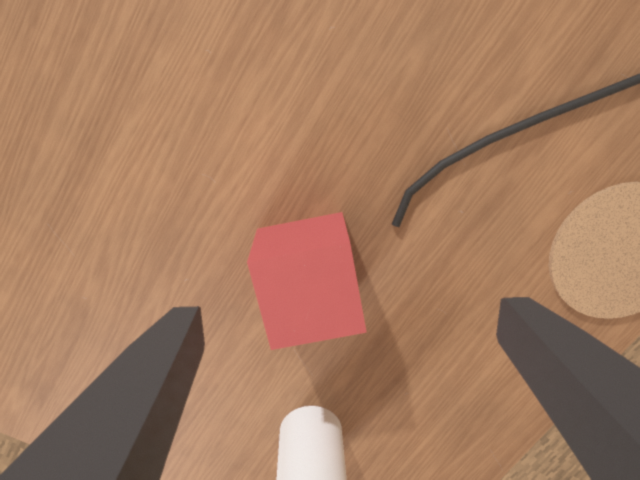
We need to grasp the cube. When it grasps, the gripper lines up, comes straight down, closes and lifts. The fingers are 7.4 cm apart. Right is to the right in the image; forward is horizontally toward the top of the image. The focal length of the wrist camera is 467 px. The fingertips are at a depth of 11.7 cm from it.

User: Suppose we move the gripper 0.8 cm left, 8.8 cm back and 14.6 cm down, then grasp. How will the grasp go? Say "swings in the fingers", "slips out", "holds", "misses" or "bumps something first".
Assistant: slips out

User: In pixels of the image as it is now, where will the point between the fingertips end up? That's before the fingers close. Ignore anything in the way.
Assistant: (312, 326)

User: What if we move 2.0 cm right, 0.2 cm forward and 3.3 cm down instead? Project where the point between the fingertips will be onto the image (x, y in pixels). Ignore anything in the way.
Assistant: (405, 263)

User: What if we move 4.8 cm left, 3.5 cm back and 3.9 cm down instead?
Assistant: (202, 353)

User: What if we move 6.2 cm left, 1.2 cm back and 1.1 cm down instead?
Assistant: (124, 344)

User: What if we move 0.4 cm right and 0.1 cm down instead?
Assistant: (366, 319)
